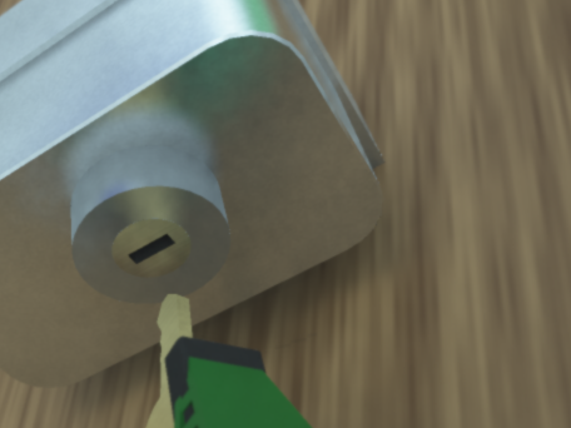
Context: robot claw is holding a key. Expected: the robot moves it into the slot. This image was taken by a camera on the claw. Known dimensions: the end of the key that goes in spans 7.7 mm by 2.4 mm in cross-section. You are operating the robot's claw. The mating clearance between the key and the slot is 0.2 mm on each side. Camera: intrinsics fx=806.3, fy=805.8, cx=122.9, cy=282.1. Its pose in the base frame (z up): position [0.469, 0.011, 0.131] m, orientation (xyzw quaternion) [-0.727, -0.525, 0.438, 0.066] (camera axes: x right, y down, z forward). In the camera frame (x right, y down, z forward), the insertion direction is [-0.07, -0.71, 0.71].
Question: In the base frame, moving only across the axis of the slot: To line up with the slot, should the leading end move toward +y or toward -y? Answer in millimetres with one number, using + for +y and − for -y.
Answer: 2.0

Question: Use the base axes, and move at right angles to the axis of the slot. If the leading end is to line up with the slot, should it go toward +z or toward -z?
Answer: +z

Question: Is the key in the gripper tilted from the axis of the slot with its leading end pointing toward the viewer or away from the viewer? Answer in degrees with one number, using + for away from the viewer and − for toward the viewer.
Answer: 7

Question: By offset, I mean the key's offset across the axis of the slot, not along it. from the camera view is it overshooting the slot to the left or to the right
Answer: to the right

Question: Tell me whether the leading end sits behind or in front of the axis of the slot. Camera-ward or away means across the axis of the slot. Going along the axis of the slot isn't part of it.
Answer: Behind

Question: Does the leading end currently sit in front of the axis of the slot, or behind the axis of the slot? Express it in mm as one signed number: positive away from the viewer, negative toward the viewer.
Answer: 8.7

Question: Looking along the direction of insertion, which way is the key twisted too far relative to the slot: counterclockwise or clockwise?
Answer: counterclockwise

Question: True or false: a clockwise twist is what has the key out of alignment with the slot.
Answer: False

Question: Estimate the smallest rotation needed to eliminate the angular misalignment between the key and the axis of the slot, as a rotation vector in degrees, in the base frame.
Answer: [0, 7, 0]

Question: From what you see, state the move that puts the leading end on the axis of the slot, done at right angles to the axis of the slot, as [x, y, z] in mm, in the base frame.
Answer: [0.0, 2.0, 8.7]
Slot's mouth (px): [151, 248]
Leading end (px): [171, 300]
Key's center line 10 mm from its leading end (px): [173, 339]
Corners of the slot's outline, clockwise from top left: [127, 254], [167, 233], [175, 242], [136, 264]
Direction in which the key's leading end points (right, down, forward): [0.01, -0.63, 0.78]
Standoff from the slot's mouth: 4.6 mm
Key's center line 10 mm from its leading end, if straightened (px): [177, 344]
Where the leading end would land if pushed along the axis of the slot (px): [168, 282]
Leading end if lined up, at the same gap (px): [154, 267]
